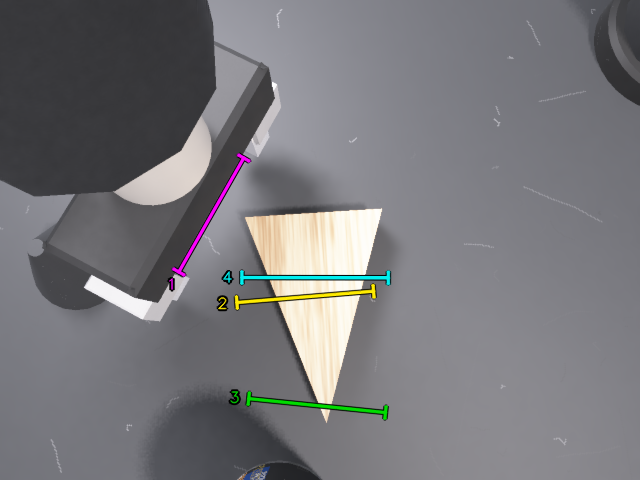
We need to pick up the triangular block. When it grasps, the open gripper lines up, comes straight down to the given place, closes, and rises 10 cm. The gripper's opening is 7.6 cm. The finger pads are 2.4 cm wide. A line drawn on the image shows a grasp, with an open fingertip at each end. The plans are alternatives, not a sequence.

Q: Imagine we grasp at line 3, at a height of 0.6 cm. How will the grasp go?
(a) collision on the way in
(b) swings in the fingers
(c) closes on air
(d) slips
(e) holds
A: e

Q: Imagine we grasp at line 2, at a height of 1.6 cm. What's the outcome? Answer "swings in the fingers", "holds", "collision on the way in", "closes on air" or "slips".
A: holds
